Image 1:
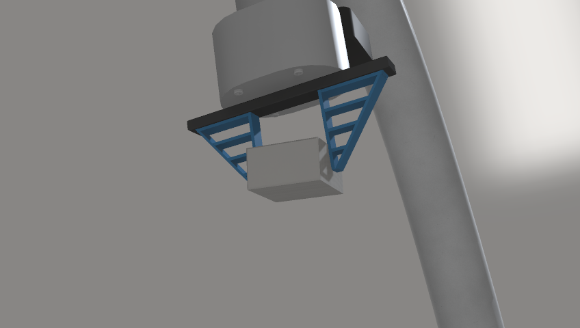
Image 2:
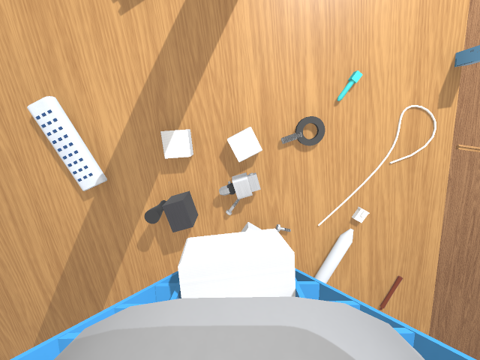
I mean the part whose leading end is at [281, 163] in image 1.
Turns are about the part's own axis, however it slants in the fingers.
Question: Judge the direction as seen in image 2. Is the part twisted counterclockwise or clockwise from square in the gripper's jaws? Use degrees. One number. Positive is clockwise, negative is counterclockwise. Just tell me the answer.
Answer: -5.9
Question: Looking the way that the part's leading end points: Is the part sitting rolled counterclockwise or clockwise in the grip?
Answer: Counterclockwise
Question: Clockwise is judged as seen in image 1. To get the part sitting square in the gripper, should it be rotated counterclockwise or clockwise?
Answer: Counterclockwise
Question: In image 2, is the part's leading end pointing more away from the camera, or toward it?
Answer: Away
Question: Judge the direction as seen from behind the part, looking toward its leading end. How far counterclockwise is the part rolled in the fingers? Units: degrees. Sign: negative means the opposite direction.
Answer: 5.9
